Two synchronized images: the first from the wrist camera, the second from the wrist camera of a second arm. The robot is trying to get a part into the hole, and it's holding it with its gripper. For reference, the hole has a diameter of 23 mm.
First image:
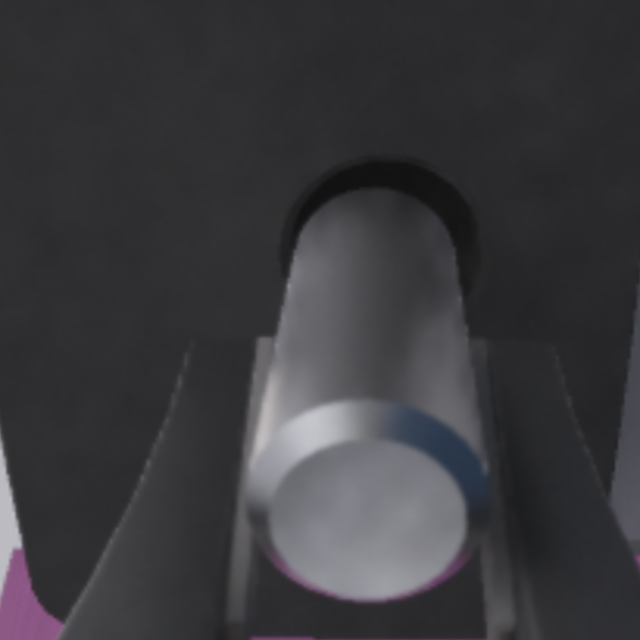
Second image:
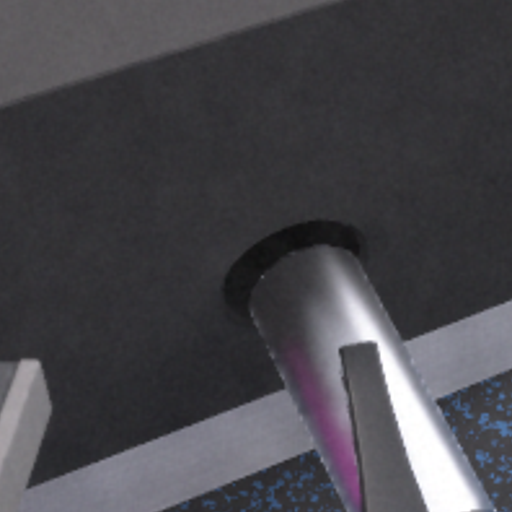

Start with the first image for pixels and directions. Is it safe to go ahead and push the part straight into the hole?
Yes. It's lined up and straight, so push it straight in.
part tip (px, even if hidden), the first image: (374, 258)
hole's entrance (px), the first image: (385, 255)
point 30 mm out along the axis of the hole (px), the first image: (387, 374)
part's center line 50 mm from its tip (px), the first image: (367, 505)
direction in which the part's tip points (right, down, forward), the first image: [0.00, -0.47, 0.88]
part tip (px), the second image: (300, 278)
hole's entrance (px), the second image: (295, 277)
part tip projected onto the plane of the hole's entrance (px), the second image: (296, 271)
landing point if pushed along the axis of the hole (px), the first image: (375, 253)
